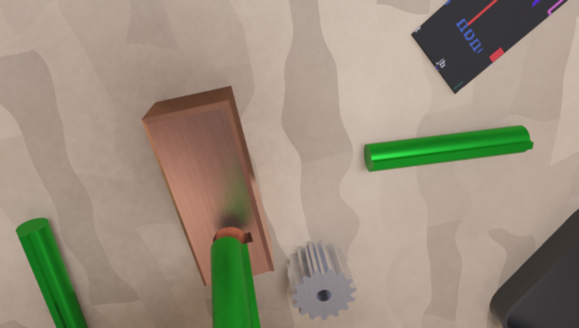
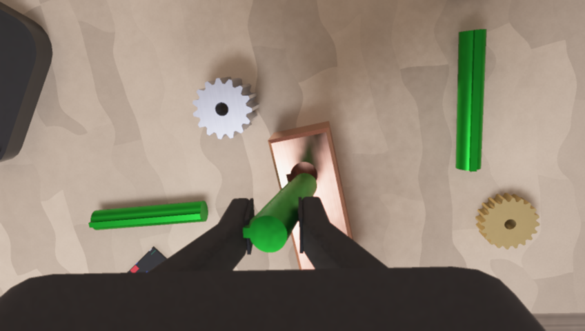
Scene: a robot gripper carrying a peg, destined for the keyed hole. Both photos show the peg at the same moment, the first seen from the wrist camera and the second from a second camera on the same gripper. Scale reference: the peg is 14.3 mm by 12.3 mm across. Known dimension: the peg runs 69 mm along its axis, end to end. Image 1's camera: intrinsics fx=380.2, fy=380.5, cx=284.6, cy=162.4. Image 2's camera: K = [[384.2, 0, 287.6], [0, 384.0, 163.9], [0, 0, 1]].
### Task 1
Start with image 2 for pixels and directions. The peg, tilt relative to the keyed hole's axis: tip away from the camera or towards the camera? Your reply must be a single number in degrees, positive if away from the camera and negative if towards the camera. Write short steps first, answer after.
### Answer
Tip at [304, 185]
50 mm back along its center line: [281, 216]
If it were straight, that would be at [295, 228]
The difference has a component of 7.5 px towards the camera
At about 2.56 px/mm, that's 7.5 / 2.56 = 2.9 mm
Its back end leans asin(2.9 / 50) = 3° that way, so its tip points away from the camera
Final answer: 3
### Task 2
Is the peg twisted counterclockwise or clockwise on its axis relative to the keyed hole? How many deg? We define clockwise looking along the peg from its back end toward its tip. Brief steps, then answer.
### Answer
Across its tip, its midline runs from [290, 185] to [319, 186]
Matched to the keyed hole, that would run from [290, 187] to [319, 183]
So it's rolled about 11° clockwise
Final answer: clockwise, 11°
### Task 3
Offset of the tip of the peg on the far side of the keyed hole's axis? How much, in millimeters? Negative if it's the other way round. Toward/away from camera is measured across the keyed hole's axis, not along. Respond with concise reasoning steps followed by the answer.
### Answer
Image 2: tip at [304, 185], keyed hole at [303, 175]
Image 1: tip at [226, 249], keyed hole at [230, 241]
Let g be the gap along the axis, d the offset away from image 2's camera, and s the offset to the right in image 2
s ≈ 1.6 mm
In image 2 it looks 4.7 mm out along the axis: 0.29 g + 0.96 d - 0.01 s = 4.7
In image 1 it looks 2.9 mm out along the axis: 0.59 g - 0.8 d - 0.09 s = 2.9
Solving: g = 8.4 mm, d = 2.4 mm
Final answer: 2.4
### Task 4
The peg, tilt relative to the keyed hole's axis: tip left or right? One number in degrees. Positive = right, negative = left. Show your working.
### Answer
Tip at [304, 185]
50 mm back along its center line: [281, 216]
If it were straight, that would be at [295, 228]
The difference has a component of 16.6 px left
At about 2.78 px/mm, that's 16.6 / 2.78 = 6.0 mm
Its back end leans asin(6.0 / 50) = 7° that way, so its tip points right
Final answer: 7
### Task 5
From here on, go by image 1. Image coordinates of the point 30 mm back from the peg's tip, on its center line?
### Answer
[231, 313]
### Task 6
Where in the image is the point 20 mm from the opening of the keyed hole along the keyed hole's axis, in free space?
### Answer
[228, 275]
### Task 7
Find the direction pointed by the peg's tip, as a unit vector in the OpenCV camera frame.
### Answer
[-0.19, -0.48, 0.85]
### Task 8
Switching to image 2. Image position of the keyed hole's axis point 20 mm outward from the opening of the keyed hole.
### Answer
[300, 187]
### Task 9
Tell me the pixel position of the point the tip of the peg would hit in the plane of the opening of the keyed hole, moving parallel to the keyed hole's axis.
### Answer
[305, 180]
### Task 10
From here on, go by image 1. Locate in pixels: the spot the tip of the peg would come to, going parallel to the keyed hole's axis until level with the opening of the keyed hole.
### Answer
[227, 236]
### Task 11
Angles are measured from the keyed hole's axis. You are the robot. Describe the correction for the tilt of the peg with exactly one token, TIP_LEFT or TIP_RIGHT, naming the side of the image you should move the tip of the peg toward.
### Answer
TIP_RIGHT
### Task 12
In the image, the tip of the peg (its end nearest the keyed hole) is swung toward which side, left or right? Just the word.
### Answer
left
